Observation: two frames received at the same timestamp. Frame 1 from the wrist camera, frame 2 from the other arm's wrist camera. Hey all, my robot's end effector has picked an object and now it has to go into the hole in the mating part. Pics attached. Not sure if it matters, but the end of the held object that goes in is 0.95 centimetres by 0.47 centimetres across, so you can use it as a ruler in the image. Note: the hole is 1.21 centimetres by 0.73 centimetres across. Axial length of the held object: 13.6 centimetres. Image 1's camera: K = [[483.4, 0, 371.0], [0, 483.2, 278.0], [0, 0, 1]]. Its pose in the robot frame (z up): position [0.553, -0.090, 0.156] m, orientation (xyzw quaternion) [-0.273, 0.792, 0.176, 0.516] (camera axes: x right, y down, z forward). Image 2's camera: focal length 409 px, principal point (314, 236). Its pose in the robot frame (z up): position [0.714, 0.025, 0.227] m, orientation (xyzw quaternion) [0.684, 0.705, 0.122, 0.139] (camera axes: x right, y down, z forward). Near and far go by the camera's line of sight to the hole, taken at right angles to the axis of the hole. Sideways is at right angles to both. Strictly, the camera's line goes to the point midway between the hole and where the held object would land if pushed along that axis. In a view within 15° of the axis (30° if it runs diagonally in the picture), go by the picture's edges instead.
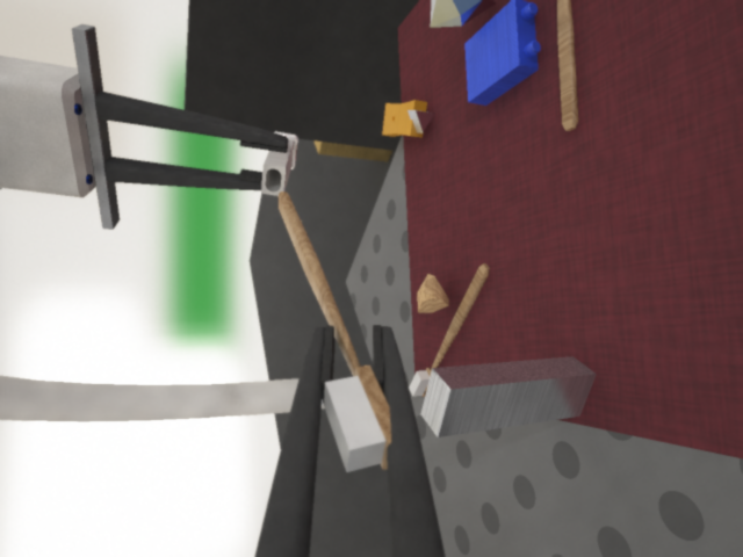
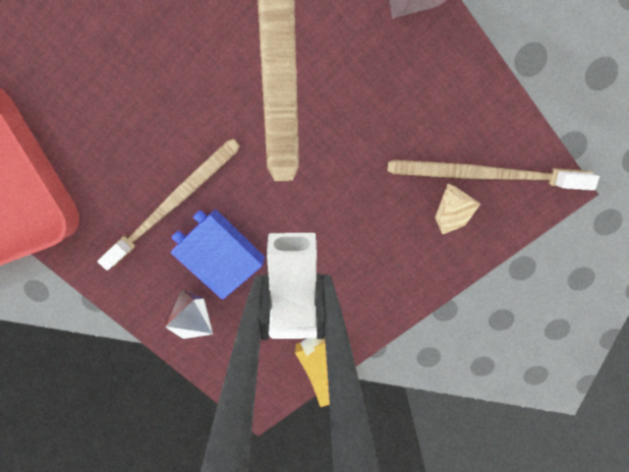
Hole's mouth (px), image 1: (273, 180)
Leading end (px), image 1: (281, 197)
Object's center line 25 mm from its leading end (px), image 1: (294, 225)
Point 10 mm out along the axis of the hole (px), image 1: (270, 189)
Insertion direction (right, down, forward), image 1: [-0.02, -0.58, 0.81]
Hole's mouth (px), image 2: (291, 243)
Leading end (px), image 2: (283, 179)
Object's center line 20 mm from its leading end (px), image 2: (280, 111)
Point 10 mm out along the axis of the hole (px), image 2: (291, 218)
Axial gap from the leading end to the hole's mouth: 20 mm
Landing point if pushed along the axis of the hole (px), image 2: (285, 231)
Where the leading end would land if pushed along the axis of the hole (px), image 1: (287, 178)
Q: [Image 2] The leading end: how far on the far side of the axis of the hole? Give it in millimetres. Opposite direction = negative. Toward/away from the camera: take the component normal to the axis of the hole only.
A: 7
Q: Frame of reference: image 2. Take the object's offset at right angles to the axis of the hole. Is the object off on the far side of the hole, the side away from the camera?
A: Yes
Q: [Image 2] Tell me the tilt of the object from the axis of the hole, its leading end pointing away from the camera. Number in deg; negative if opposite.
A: -19
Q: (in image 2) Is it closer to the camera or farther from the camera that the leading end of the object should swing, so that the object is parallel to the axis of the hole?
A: Farther
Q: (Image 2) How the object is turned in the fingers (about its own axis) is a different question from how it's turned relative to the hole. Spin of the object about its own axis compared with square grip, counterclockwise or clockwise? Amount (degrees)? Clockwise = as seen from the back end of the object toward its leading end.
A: 6 degrees clockwise
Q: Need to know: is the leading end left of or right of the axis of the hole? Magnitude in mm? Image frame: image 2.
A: 2 mm left
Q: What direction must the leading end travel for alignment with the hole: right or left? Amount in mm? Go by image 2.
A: 2 mm right
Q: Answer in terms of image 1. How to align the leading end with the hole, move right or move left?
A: Left
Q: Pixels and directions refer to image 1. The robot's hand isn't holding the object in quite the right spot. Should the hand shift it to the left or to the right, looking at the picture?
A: It should shift it to the left.
